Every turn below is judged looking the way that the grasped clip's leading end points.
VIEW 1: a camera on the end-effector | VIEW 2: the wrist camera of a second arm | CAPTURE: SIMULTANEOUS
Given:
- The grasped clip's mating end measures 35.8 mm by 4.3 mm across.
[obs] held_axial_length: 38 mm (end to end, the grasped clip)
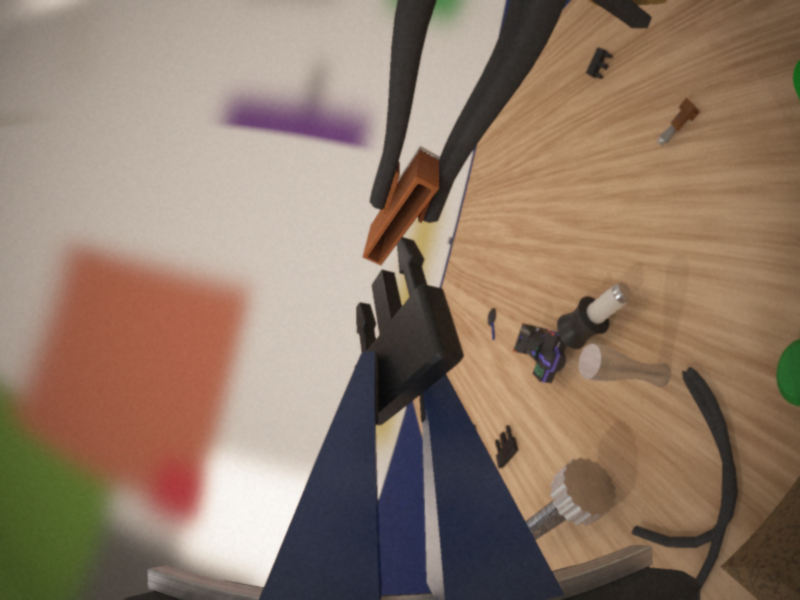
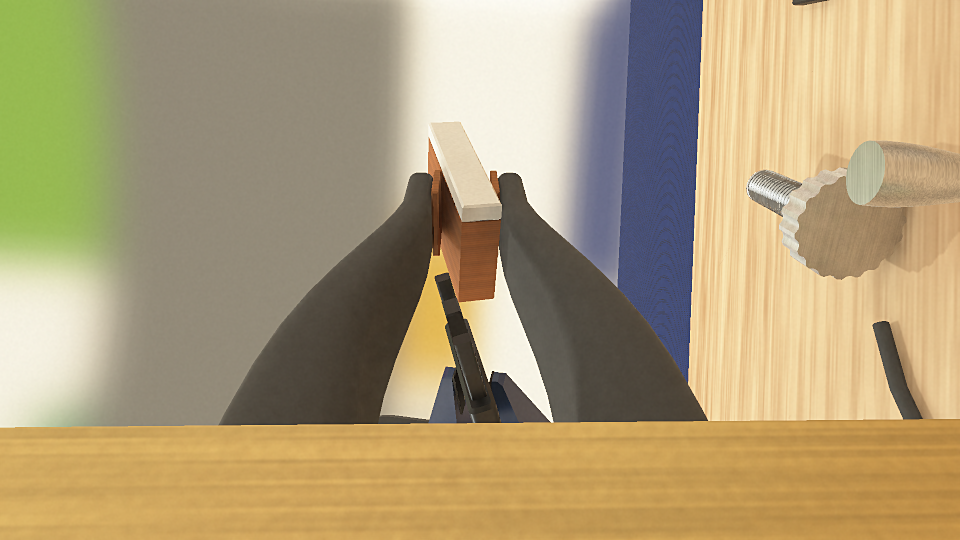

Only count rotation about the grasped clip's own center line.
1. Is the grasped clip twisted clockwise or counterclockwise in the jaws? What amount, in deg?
26 deg clockwise
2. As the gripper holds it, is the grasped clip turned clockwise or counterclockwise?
Clockwise
